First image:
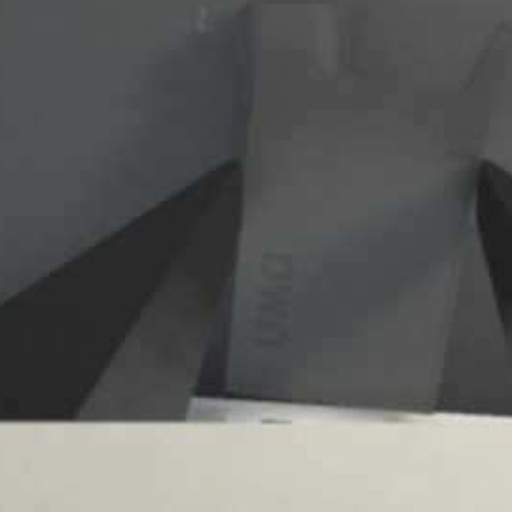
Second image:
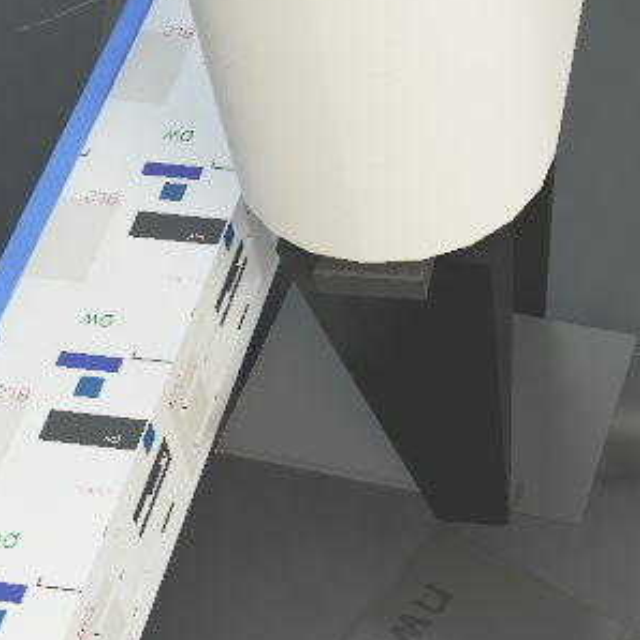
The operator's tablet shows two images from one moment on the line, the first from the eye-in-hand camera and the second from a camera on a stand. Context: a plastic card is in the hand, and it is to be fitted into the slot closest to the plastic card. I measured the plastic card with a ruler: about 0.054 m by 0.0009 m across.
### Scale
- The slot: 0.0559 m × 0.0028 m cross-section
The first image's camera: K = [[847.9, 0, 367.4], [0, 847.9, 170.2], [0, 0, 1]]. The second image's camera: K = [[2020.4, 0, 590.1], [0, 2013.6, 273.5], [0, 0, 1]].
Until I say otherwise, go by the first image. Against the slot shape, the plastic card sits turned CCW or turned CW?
CCW
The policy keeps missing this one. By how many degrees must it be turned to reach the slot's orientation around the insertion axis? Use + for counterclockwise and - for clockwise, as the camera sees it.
-2°
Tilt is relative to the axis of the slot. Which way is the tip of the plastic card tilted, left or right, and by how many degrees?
Left, 5 degrees
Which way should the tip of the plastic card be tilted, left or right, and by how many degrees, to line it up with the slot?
Right, 5 degrees
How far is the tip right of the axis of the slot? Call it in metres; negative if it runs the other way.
-0.0007
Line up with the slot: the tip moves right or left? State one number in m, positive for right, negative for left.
0.0007
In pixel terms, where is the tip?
(329, 403)
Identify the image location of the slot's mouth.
(331, 426)
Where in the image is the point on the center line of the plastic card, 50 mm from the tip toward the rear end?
(354, 225)
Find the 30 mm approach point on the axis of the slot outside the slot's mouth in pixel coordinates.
(335, 324)
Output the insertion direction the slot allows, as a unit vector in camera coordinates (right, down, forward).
[-0.05, 0.95, 0.32]
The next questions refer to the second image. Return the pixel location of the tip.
(257, 360)
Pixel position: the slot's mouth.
(228, 359)
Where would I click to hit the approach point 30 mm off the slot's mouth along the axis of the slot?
(351, 372)
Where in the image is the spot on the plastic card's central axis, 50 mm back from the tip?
(459, 399)
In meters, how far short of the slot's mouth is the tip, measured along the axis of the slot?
0.0069 m
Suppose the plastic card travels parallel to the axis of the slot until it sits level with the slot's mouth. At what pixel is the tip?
(229, 357)
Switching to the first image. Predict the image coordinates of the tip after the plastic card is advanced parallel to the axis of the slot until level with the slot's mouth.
(328, 426)
